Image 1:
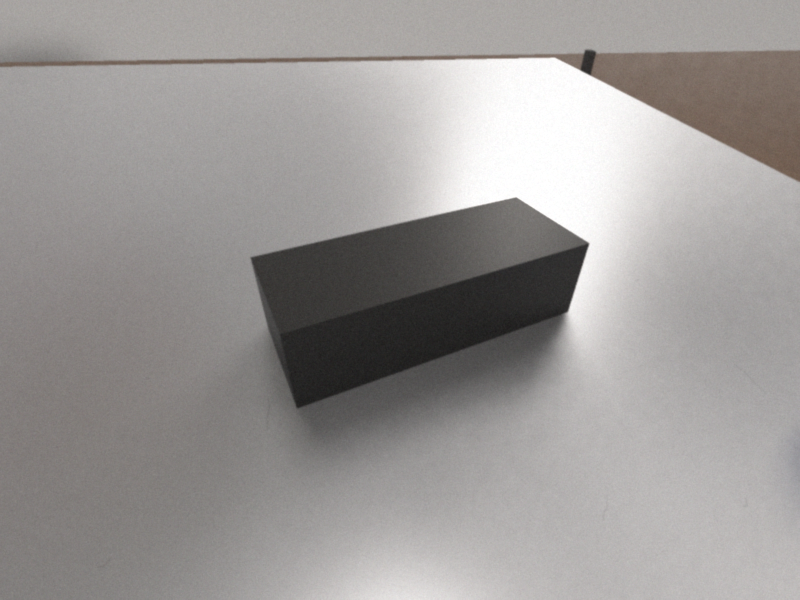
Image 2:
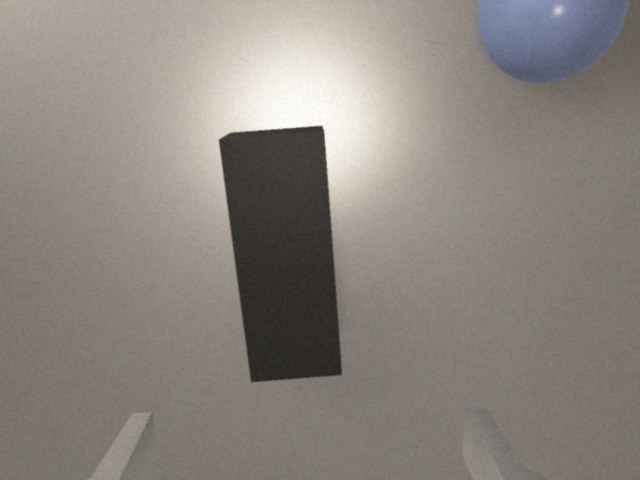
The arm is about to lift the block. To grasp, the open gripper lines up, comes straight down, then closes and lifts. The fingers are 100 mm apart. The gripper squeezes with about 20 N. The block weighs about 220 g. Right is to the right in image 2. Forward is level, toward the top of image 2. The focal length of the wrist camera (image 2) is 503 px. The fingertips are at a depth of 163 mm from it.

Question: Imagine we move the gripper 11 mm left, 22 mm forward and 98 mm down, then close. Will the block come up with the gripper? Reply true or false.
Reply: false

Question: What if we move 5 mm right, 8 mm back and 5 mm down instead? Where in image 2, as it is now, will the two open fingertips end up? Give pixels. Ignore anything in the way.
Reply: (175, 445) and (470, 440)

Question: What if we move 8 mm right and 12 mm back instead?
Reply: (183, 465) and (484, 460)
